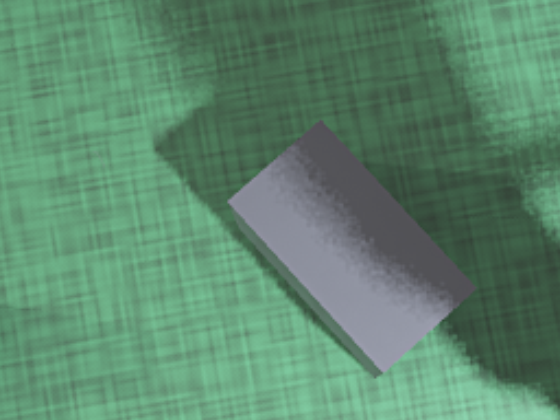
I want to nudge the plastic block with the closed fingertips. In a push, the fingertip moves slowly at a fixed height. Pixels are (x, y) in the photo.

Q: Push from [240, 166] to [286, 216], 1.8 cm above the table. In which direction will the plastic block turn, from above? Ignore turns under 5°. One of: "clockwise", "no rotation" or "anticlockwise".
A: no rotation
